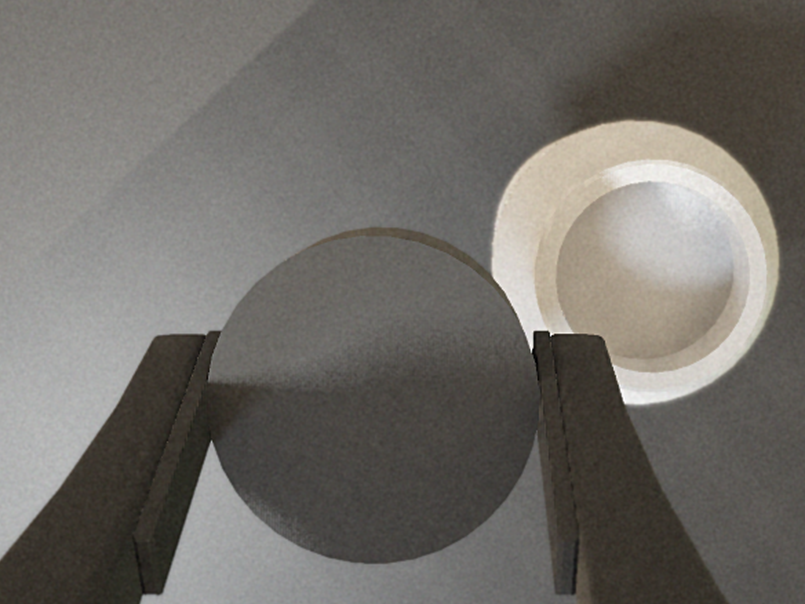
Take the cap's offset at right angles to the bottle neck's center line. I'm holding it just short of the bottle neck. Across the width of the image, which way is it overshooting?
To the left.
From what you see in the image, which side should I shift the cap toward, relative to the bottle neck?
The right
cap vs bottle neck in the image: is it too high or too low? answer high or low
low
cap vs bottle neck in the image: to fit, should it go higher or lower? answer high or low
high
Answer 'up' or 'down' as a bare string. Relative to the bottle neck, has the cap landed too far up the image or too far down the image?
down
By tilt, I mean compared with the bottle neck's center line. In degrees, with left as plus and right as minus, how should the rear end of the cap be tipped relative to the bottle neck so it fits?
+3°
